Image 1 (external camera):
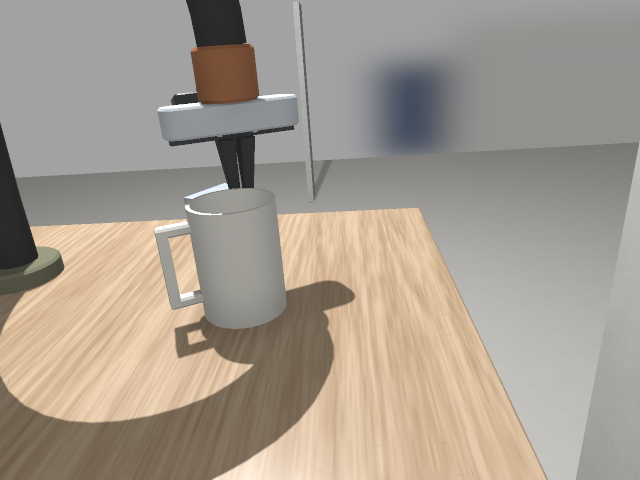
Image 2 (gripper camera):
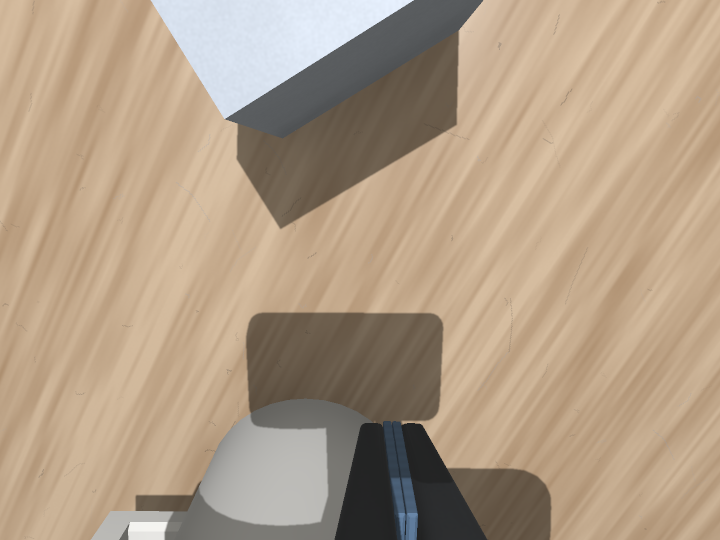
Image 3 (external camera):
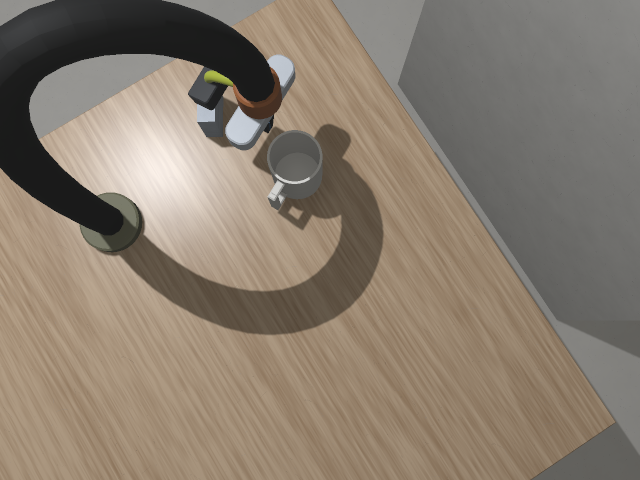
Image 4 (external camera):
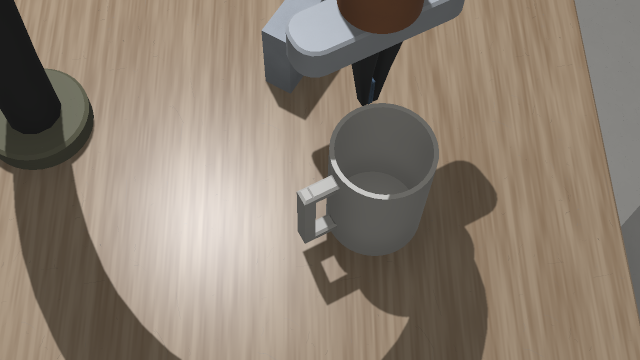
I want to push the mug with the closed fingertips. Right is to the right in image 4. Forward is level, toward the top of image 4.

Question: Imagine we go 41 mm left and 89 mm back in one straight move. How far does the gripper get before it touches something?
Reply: About 30 mm
